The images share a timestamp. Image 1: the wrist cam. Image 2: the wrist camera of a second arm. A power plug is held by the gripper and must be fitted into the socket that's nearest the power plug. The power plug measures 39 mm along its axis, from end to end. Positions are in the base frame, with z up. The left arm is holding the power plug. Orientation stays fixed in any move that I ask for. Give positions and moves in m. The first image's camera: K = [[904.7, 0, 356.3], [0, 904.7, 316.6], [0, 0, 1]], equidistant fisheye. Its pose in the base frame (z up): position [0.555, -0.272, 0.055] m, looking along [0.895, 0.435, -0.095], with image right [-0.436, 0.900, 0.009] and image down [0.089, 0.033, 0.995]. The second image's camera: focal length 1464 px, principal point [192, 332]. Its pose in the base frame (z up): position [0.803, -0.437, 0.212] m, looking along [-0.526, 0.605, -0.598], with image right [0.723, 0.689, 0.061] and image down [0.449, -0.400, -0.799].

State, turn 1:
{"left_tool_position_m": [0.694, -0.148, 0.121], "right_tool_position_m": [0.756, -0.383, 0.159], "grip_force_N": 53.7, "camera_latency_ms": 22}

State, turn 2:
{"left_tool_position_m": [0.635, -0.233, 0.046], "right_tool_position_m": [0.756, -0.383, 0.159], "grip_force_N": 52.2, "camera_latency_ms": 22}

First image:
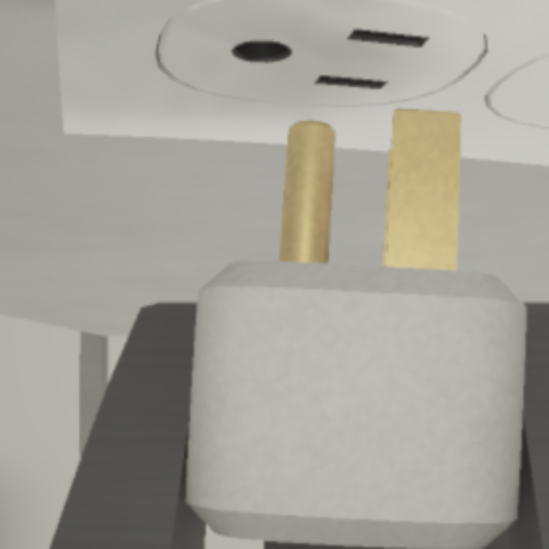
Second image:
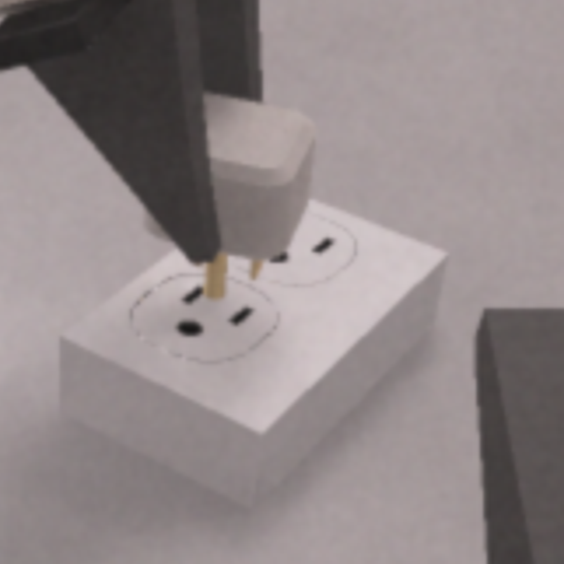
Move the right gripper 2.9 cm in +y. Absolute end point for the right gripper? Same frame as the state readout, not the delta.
[0.756, -0.354, 0.159]

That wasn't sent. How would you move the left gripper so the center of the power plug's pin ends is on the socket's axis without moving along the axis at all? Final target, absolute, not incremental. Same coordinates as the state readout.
[0.635, -0.238, 0.046]
